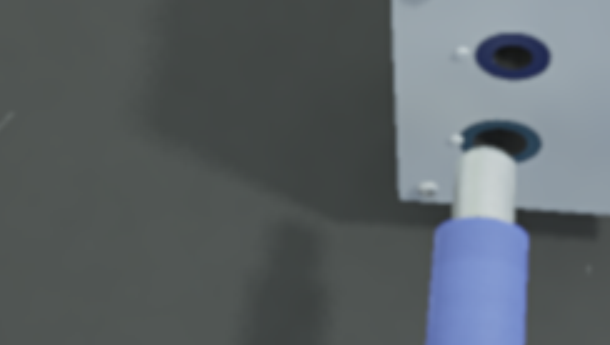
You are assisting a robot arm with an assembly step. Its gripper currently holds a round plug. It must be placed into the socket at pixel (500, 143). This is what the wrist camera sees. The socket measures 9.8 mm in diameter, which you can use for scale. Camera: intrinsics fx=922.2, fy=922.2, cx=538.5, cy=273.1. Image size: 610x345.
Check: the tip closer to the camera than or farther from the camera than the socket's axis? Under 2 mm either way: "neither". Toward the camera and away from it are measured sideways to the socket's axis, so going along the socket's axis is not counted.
closer
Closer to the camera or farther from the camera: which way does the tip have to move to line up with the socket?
farther
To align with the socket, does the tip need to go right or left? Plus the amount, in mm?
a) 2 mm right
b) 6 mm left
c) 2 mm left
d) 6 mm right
a
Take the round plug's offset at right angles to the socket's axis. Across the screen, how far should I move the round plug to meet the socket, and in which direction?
2 mm to the right
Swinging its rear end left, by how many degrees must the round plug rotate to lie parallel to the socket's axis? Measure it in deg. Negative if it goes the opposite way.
-0.7
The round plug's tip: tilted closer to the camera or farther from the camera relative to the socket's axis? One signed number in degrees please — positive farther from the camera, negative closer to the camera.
-1.5
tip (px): (486, 158)
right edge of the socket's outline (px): (527, 144)
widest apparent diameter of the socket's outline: 55 px
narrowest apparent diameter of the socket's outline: 30 px
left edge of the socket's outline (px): (472, 141)
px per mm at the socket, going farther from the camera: 3.1
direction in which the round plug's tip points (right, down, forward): [0.03, -0.92, 0.39]
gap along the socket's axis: 11 mm
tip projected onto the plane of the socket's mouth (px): (489, 103)
